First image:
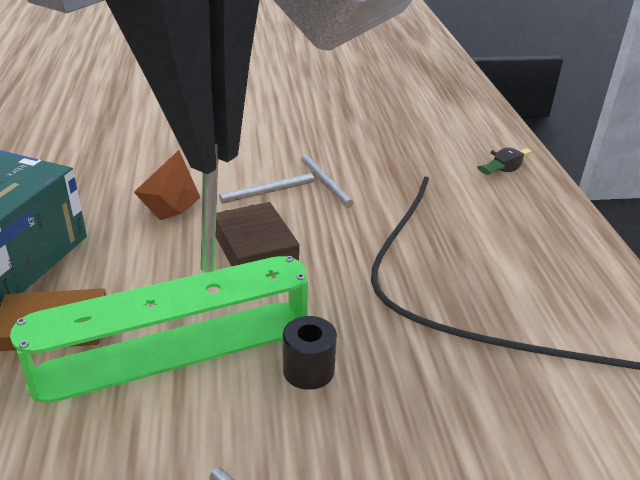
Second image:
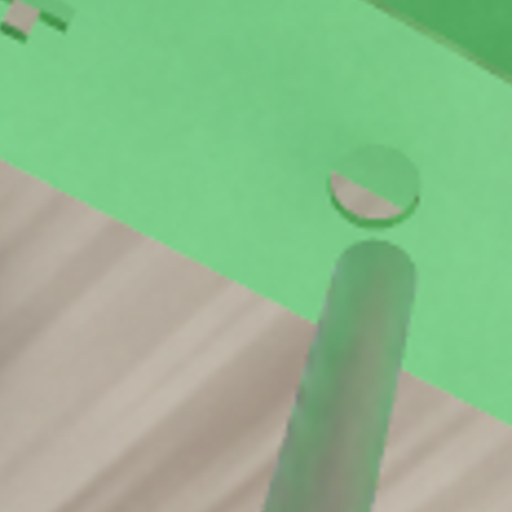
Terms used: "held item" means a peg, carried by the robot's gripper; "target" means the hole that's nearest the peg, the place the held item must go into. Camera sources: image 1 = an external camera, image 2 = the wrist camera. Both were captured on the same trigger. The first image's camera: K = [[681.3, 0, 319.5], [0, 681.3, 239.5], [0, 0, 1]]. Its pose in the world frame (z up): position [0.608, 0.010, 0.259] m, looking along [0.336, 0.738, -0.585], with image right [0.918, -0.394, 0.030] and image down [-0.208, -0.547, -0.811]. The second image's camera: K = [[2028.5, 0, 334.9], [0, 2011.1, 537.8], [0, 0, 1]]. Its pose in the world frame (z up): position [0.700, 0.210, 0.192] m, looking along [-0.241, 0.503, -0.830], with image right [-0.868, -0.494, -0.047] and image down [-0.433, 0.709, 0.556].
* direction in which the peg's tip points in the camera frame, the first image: [-0.12, 0.82, 0.57]
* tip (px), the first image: [207, 268]
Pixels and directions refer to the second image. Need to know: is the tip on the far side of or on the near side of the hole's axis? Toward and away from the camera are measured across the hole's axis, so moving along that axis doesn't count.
far side
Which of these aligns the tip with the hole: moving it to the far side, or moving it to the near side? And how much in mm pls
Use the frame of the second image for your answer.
2.5 mm to the near side
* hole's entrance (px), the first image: [213, 288]
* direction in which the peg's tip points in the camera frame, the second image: [0.11, -0.50, 0.86]
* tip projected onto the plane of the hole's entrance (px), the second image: [379, 215]
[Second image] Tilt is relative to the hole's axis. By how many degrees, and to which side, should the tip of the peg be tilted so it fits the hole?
4° to the left
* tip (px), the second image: [375, 279]
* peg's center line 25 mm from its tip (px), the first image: [208, 226]
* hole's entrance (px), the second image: [375, 187]
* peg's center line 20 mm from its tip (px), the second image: [347, 389]
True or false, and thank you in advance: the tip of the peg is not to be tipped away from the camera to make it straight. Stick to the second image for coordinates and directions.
True
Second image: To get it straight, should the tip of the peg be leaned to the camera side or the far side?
Lean it 3° to the camera side.
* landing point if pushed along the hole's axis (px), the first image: [209, 286]
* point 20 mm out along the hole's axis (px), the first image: [210, 257]
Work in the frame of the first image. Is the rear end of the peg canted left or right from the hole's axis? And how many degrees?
5° right
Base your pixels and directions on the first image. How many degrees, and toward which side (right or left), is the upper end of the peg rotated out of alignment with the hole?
5° to the right
